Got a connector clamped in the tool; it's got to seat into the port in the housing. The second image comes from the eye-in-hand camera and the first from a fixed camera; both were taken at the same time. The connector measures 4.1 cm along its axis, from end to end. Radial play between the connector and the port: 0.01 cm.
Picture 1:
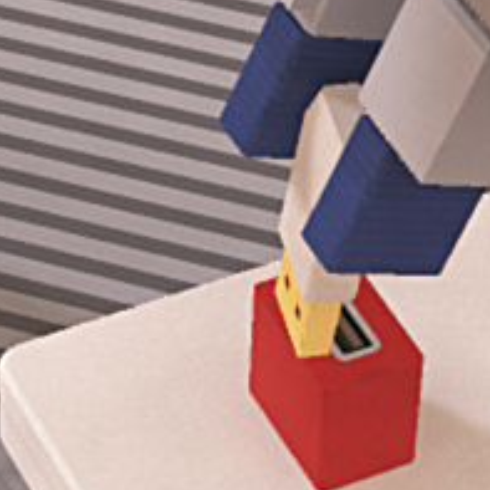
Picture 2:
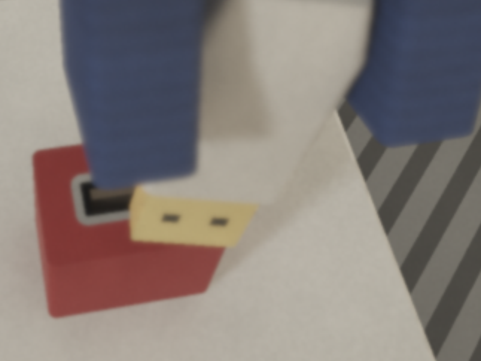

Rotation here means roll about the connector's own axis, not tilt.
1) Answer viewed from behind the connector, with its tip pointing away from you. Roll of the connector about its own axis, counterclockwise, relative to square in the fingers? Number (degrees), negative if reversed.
-11
